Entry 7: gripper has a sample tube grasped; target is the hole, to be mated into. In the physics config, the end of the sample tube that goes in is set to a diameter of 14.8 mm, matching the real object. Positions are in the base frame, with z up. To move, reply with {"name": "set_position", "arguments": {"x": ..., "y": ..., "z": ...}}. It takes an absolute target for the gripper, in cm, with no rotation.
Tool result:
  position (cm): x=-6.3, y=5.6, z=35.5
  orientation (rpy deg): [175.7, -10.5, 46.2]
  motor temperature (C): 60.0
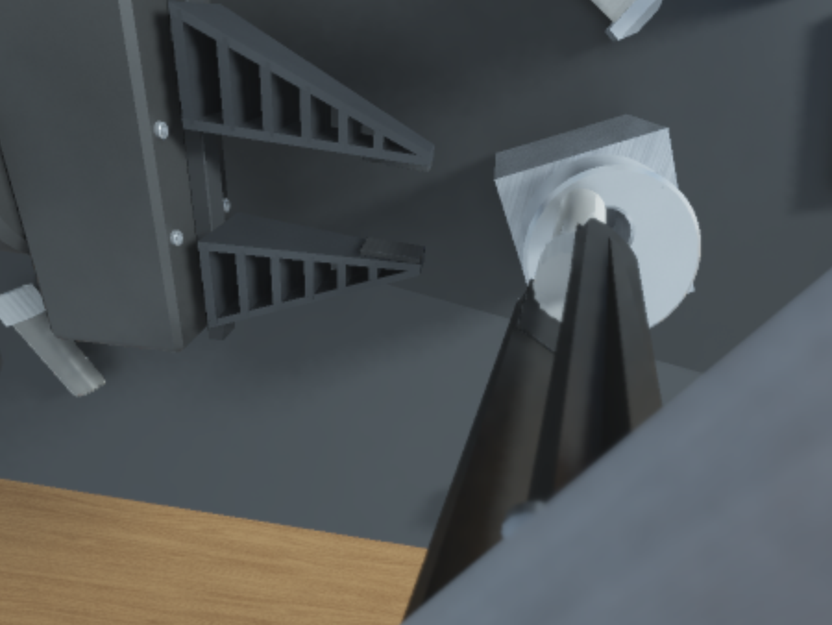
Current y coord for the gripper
5.6 cm
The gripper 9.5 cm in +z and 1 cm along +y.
{"name": "set_position", "arguments": {"x": -6.3, "y": 6.6, "z": 45.0}}
